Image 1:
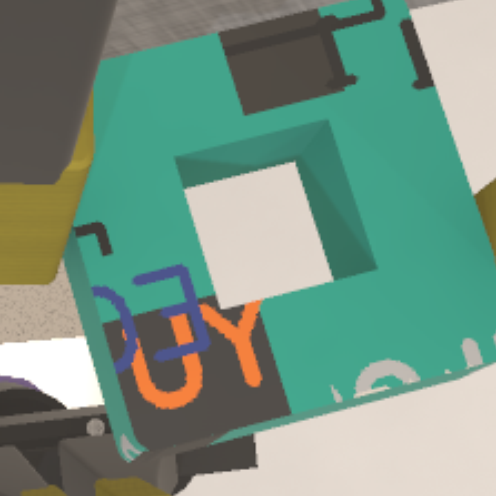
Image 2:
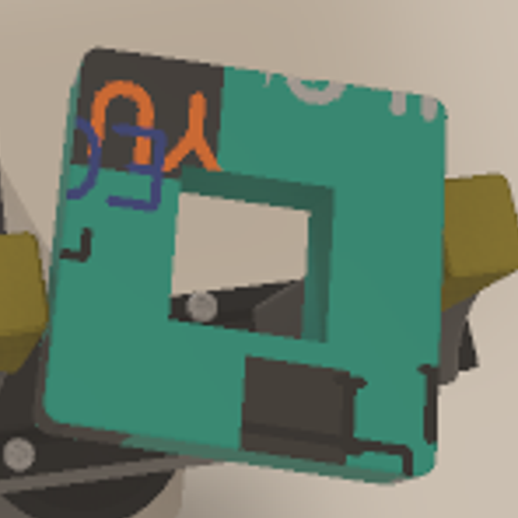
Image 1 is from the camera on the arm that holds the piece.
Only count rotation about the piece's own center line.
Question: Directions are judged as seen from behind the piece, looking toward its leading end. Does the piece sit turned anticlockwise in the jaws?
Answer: Yes
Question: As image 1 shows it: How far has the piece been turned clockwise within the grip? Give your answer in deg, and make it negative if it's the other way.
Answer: -16
